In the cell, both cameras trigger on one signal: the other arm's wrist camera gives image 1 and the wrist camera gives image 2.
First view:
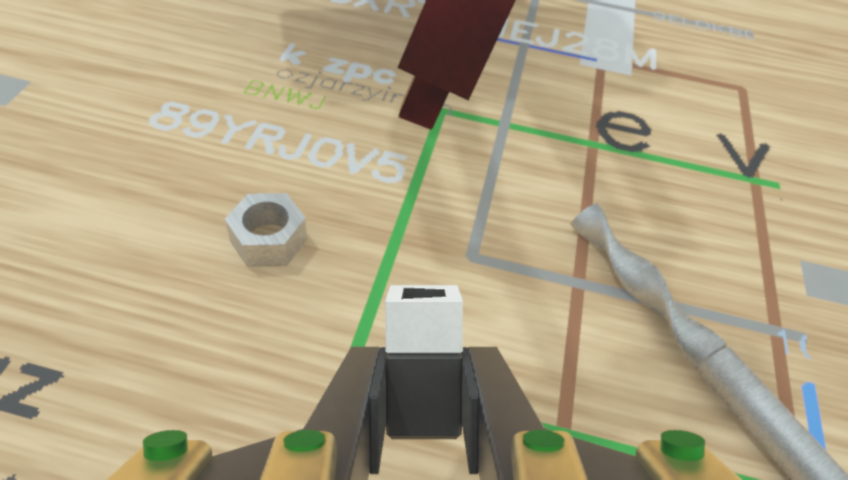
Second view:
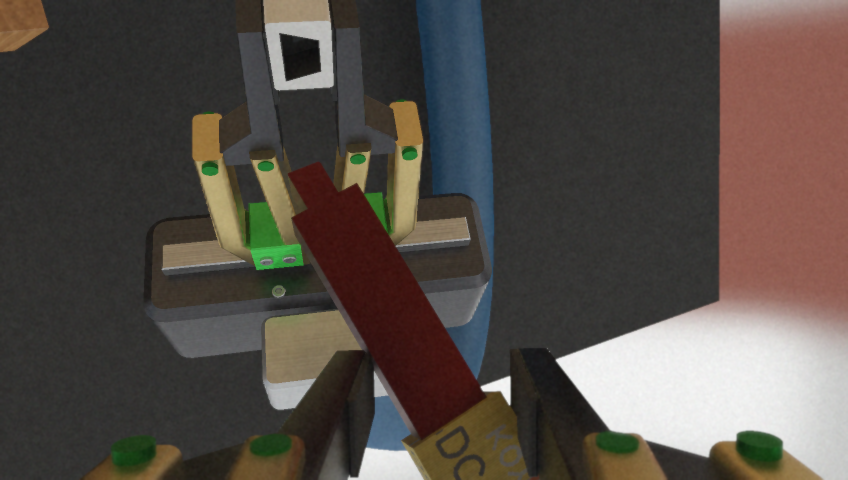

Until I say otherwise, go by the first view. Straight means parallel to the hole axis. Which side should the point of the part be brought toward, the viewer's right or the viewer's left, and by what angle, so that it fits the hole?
The viewer's right, 24°

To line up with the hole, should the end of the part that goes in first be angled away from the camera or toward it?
toward

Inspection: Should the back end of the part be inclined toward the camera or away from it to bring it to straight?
The back end should be inclined 17° away from the camera.
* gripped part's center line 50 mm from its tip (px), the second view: (445,412)
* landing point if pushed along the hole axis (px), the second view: (293,53)
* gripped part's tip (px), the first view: (415,118)
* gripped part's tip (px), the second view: (304,175)
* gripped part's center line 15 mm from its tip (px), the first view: (450,39)
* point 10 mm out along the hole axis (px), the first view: (423,237)
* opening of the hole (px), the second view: (301,57)
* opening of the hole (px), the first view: (423,292)

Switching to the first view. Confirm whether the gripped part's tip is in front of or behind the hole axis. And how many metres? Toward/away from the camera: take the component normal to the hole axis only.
behind, 0.001 m
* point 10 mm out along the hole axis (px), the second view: (304,93)
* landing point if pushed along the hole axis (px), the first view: (415,291)

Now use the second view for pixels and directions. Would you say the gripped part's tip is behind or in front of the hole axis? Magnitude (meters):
in front, 0.001 m

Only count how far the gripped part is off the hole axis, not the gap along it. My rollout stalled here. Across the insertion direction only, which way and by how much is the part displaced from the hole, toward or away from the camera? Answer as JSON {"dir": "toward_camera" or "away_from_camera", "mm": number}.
{"dir": "toward_camera", "mm": 1}
